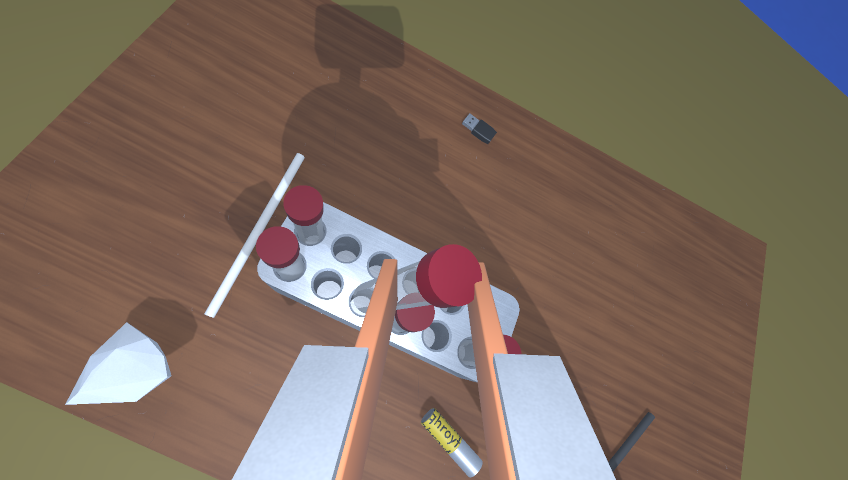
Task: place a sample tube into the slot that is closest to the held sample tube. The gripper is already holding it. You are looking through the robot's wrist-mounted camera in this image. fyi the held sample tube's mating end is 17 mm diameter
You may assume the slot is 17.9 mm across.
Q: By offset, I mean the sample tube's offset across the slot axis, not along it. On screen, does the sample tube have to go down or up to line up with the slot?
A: Up
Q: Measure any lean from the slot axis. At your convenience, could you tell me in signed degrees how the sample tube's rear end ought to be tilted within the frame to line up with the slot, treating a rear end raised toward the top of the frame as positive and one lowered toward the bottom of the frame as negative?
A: +1.8°
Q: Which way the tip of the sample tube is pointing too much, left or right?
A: It points too much to the left.
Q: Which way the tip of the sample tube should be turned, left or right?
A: It should be turned to the right.
